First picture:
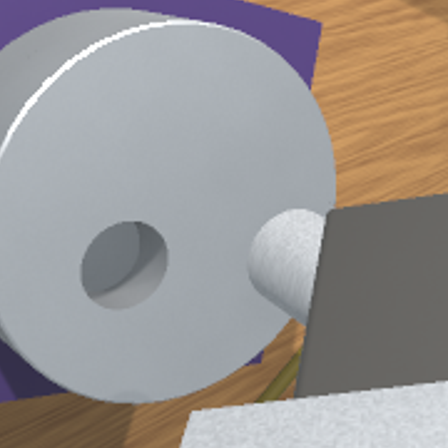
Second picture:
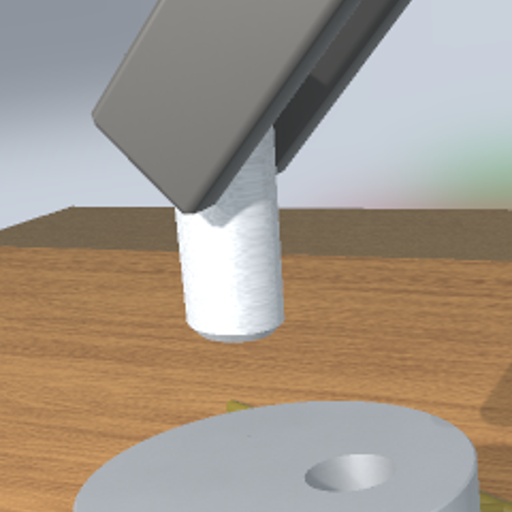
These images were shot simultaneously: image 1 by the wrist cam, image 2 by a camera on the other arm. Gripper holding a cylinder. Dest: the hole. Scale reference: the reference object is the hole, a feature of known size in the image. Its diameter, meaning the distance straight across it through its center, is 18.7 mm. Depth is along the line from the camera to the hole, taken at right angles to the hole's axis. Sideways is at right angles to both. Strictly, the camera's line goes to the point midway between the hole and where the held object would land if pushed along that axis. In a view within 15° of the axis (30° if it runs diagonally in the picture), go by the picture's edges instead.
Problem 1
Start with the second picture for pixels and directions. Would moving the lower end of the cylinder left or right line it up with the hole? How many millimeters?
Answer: 18 mm right

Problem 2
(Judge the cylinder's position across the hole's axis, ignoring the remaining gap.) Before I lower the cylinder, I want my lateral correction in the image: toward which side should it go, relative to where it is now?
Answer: The right.

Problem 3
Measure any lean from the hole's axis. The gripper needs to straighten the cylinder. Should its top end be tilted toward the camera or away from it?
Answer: away

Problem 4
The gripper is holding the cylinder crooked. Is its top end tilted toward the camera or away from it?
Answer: toward

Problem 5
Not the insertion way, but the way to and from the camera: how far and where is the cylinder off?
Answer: 6 mm too far from the camera

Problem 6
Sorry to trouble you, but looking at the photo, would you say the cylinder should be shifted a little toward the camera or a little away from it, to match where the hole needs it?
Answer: toward
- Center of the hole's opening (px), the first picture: (126, 265)
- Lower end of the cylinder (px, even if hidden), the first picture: (285, 252)
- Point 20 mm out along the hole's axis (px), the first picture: (179, 297)
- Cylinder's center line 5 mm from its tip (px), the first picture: (299, 261)
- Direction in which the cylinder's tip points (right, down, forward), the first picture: [-0.65, -0.33, 0.68]
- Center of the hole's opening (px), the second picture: (350, 472)
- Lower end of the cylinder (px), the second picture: (236, 329)
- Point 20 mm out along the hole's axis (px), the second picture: (337, 375)
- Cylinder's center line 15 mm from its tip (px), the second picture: (230, 248)
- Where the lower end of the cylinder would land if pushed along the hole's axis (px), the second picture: (262, 472)
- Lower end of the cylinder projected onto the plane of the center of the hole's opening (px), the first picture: (199, 212)
